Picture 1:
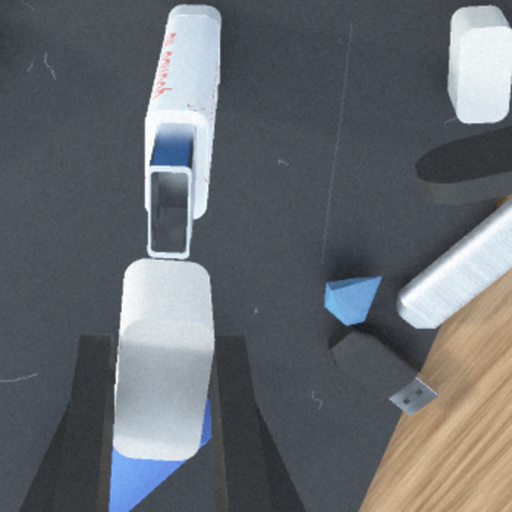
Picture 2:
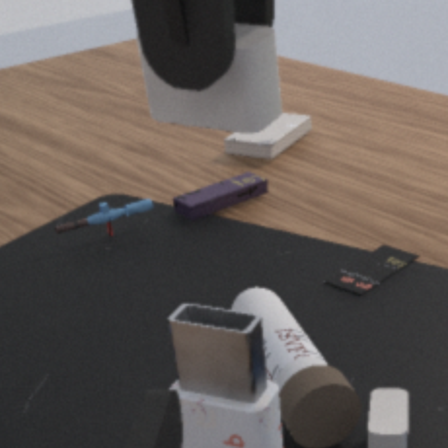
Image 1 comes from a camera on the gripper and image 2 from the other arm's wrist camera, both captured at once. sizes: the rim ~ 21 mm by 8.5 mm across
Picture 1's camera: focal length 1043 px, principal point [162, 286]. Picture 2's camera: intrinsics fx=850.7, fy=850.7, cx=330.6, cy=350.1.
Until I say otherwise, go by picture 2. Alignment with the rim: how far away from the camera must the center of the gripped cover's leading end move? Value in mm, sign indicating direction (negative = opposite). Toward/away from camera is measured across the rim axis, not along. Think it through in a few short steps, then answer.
Picture 2: leading end at [216, 115], rim at [215, 317]
Picture 1: leading end at [161, 328], rim at [169, 213]
Let g be the gap along the axis, d the offset away from picture 2's camera, and s the offset to the right in picture 2
s ≈ 5.2 mm
In picture 2 it looks 39.7 mm out along the axis: 0.87 g + 0.5 d - 0.01 s = 39.7
In picture 1 it looks 1.6 mm across the axis (right is positive): -0.81 d - 0.58 s = 1.6
Solving: g = 49.0 mm, d = -5.7 mm
Final answer: 5.7
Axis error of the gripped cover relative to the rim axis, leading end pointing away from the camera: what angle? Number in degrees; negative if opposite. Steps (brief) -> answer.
If it were straight, the gripped cover would be seen about 73° from end-on
It's seen about 68° from end-on
Its tail end leans 73 - 68 = 5° closer to the camera, so its leading end points farther from the camera
Final answer: 5
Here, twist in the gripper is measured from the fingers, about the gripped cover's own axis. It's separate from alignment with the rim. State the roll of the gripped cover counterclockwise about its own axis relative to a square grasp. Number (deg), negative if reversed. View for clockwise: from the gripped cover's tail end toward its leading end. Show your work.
Across its leading end, its midline runs from [162, 107] to [273, 122]
Square in the fingers, that would run from [159, 110] to [276, 120]
So it's rolled about 5° clockwise
Final answer: -5
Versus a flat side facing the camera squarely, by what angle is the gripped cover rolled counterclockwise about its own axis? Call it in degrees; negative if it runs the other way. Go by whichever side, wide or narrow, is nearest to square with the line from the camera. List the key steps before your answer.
Across its leading end, its midline runs from [162, 107] to [273, 122]
Square to the camera, that would run from [152, 122] to [280, 108]
So it's rolled about 33° clockwise
Final answer: -33
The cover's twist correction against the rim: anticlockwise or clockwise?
The twist correction is anticlockwise.
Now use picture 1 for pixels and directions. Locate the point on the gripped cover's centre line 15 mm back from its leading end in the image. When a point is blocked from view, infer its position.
[162, 388]
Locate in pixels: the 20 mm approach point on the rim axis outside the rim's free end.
[160, 266]
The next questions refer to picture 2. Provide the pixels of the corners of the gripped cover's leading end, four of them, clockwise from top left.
[144, 120], [179, 96], [288, 110], [257, 136]
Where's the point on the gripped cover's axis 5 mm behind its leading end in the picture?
[213, 90]
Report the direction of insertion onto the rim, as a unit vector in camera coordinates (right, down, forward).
[0.03, 0.84, 0.54]
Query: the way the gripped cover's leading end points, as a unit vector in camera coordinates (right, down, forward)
[0.05, 0.79, 0.61]
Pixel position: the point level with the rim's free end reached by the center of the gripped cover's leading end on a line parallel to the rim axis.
[238, 327]
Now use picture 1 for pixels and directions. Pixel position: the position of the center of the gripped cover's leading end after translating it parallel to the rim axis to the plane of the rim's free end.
[182, 181]
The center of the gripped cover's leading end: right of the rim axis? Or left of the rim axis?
right
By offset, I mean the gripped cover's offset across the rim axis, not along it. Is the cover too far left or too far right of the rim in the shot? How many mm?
Right, 1.7 mm
